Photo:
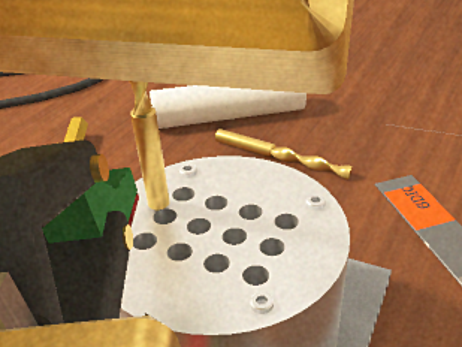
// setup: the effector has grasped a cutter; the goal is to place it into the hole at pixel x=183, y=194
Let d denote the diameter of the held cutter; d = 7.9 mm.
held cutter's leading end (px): (159, 204)
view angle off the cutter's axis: 51°
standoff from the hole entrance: 1.0 mm
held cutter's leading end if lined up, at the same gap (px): (183, 192)
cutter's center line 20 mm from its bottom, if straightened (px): (151, 158)
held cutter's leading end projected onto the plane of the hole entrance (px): (159, 206)
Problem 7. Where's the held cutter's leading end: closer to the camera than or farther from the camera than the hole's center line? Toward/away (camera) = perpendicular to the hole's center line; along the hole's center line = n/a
closer
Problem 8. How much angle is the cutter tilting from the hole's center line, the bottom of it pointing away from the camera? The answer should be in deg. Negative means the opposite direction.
0
